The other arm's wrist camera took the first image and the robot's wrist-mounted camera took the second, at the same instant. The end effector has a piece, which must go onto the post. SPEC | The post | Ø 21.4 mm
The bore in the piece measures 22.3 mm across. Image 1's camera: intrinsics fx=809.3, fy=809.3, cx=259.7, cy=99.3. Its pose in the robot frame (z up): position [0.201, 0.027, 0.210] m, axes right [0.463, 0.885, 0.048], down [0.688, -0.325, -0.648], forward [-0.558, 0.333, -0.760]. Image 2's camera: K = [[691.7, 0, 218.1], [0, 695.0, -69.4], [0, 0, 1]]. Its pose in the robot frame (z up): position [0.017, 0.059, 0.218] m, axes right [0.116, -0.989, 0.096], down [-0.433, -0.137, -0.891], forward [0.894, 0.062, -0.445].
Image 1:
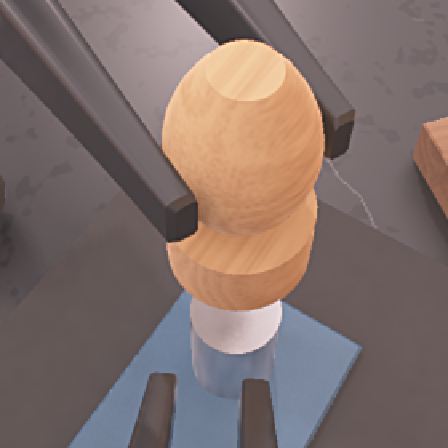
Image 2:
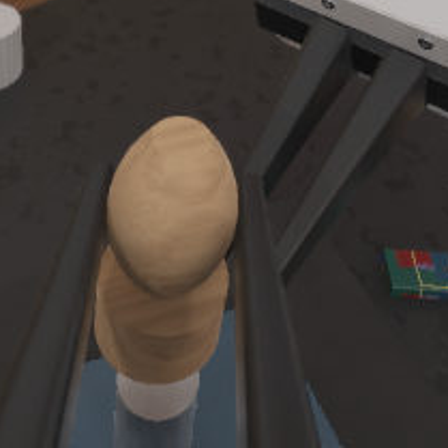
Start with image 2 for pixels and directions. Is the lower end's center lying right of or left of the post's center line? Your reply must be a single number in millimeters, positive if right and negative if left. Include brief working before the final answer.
Lower end at (157,321), post at (158,376)
Gap along the axis ≈ 25.0 mm
Pushed straight on, it lands at (152,384)
Its miss has a component of 5.4 px left
Scale that way ≈ 3.88 px/mm
Offset = 5.4 / 3.88 = 1.4 mm
=> -1.4
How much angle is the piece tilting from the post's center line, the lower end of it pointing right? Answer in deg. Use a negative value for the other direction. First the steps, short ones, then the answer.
Lower end at (157,321)
50 mm back along its center line: (178,163)
If it were straight, that would be at (171,167)
The difference has a component of 6.8 px right
At about 4.78 px/mm, that's 6.8 / 4.78 = 1.4 mm
Its top leans asin(1.4 / 50) = 2° that way, so its lower end points left
=> -2
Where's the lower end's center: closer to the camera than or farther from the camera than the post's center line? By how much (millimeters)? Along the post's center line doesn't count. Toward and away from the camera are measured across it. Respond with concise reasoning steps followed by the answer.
Image 2: lower end at (157,321), post at (158,376)
Image 1: lower end at (239,245), post at (235,309)
Let g be the gap along the axis, d the offset away from image 2's camera, and s the offset to the right in image 2
s ≈ -1.4 mm
In image 2 it looks 10.9 mm out along the axis: 0.51 g + 0.86 d + 0.01 s = 10.9
In image 1 it looks 13.3 mm out along the axis: 0.44 g - 0.73 d - 0.52 s = 13.3
Solving: g = 25.0 mm, d = -2.1 mm
=> Closer, 2.1 mm
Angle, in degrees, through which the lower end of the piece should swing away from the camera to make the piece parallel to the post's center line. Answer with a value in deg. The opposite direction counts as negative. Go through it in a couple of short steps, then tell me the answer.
If it were straight, the piece would be seen about 34° from end-on
It's seen about 35° from end-on
Its top leans 35 - 34 = 1° farther from the camera, so its lower end points closer to the camera
=> 1
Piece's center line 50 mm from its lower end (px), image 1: (244,98)
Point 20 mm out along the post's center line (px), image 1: (238,267)
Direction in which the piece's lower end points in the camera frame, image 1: [-0.04, 0.62, 0.78]
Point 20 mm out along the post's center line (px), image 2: (163,326)
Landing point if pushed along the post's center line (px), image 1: (236,299)
